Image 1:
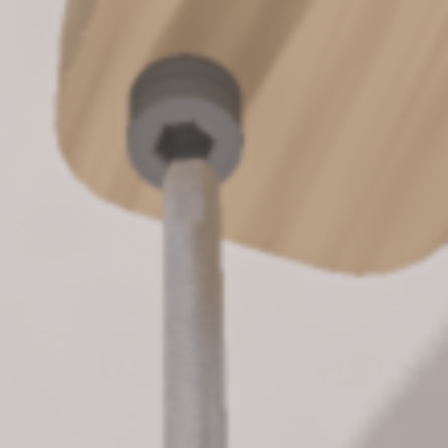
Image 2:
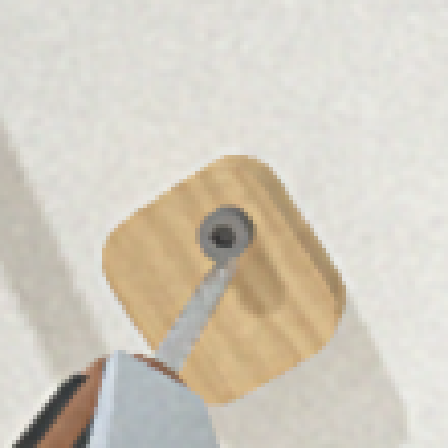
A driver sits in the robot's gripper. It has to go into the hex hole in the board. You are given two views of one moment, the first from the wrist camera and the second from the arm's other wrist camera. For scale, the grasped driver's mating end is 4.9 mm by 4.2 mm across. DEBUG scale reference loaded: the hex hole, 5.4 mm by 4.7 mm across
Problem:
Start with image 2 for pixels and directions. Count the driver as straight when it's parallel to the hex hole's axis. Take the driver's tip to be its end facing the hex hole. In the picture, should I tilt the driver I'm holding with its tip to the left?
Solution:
No
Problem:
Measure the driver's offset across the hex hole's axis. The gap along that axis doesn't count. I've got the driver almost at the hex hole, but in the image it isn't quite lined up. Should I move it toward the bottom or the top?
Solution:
top
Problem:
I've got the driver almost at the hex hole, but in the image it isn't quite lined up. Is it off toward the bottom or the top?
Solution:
bottom
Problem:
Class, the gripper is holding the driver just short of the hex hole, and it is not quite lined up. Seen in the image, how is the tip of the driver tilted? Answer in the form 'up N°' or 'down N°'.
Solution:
up 2.3°
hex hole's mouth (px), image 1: [185, 146]
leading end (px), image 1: [191, 179]
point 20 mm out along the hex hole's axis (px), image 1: [183, 286]
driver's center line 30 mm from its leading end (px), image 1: [194, 392]
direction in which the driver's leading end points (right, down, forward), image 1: [-0.02, -0.64, 0.77]
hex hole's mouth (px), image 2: [222, 237]
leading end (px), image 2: [226, 265]
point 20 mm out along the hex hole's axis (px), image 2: [200, 261]
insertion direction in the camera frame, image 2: [0.27, -0.23, 0.94]
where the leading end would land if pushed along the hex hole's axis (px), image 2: [237, 252]
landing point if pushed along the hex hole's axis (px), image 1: [191, 107]
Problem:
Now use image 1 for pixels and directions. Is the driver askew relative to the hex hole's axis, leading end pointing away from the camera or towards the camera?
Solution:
away
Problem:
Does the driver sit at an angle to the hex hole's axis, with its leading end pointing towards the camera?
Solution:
no
